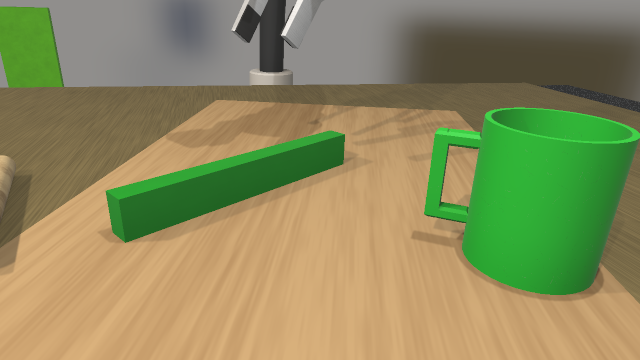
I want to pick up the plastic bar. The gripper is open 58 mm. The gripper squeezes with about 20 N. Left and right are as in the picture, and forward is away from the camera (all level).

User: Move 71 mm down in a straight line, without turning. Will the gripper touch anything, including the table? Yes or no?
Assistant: No
